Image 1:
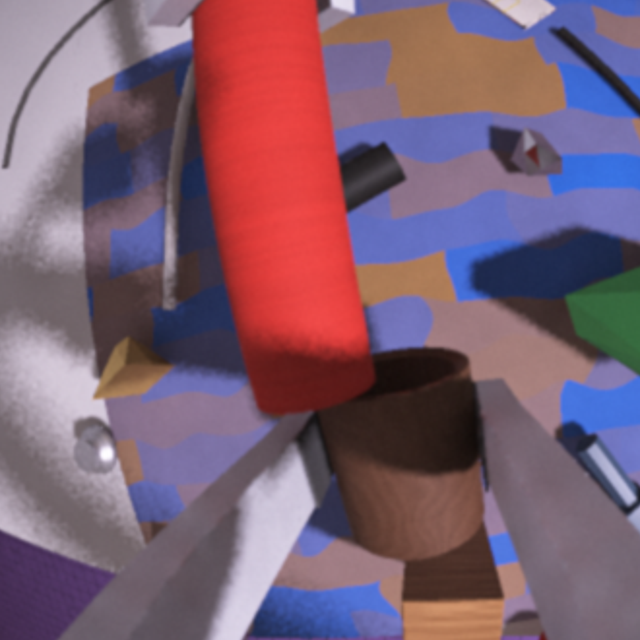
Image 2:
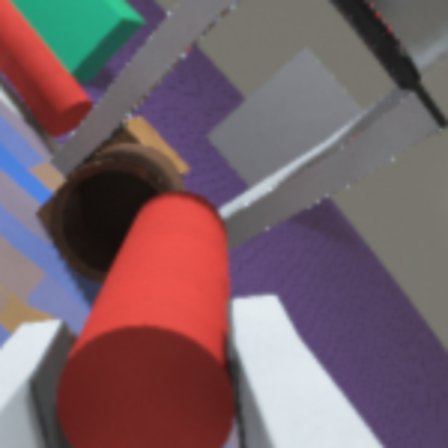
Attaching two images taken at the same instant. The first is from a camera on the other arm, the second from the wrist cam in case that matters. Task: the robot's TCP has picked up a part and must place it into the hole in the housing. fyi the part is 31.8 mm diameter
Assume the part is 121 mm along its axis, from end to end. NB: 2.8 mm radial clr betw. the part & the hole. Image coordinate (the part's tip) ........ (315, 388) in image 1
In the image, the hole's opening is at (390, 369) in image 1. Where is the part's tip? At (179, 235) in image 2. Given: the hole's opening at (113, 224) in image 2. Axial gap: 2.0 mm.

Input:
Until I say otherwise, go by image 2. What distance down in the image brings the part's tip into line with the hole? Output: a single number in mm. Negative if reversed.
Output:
-3.5

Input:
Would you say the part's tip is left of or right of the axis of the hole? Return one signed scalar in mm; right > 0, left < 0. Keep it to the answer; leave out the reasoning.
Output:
+22.9

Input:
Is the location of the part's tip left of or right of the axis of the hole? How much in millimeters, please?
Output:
22.9 mm right

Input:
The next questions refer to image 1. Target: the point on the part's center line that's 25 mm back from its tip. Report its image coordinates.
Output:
(294, 293)

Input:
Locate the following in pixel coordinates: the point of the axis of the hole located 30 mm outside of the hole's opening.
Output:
(372, 263)

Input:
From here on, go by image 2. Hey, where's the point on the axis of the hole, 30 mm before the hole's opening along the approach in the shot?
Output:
(99, 247)

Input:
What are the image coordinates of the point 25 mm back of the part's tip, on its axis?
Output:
(175, 256)

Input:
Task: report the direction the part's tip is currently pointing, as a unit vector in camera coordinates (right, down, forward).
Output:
[0.05, -0.42, 0.90]

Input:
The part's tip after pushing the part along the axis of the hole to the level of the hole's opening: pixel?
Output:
(180, 234)

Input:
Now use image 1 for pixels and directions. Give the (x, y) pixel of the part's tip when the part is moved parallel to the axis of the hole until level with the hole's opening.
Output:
(317, 395)

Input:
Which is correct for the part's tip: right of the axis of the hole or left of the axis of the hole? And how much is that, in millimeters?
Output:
20.9 mm left

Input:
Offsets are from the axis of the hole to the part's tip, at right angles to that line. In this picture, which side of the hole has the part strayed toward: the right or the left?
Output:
It has strayed toward the left.
